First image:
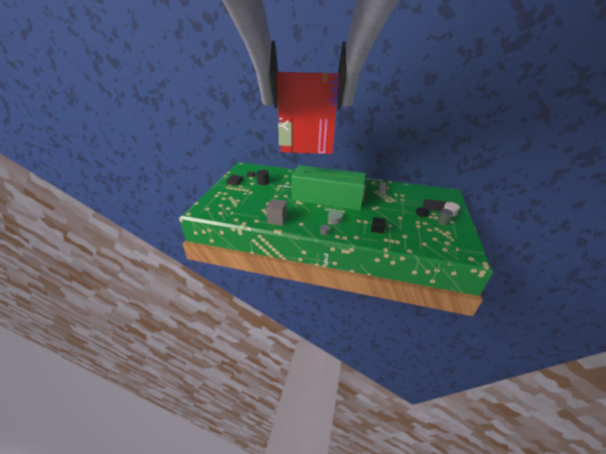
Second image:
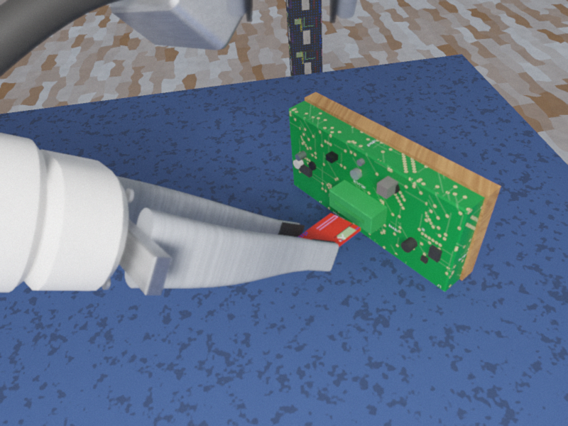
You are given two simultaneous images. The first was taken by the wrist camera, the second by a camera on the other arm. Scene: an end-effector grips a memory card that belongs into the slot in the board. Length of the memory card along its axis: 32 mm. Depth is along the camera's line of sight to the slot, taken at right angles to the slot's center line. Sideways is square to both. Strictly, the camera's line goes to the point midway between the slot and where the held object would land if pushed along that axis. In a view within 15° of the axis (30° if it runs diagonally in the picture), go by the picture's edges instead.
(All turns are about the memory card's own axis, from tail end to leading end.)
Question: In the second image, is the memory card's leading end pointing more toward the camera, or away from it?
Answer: Away
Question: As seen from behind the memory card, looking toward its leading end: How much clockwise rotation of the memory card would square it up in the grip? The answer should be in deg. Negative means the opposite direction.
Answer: 0
